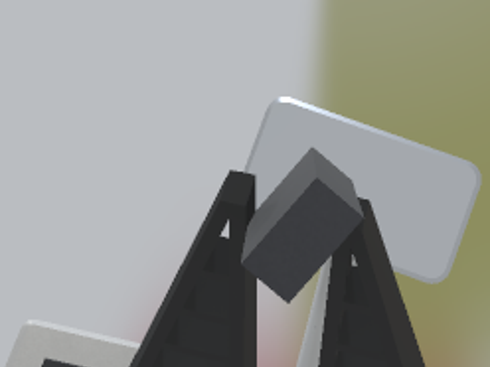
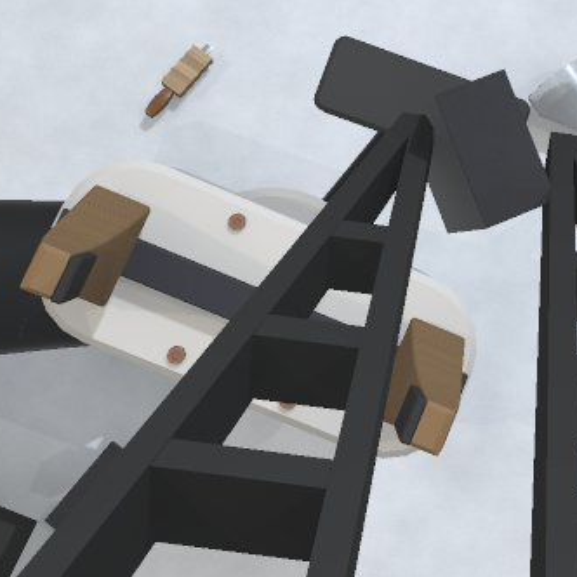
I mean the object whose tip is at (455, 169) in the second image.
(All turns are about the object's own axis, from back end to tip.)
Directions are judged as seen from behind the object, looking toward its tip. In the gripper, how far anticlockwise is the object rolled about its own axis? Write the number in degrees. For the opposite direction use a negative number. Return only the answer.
29
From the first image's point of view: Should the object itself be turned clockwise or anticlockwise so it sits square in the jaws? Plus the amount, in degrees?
29° anticlockwise
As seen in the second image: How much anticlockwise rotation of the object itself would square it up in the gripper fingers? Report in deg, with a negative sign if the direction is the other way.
-29
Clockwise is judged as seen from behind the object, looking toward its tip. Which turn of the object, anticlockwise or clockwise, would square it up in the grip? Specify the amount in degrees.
29° clockwise
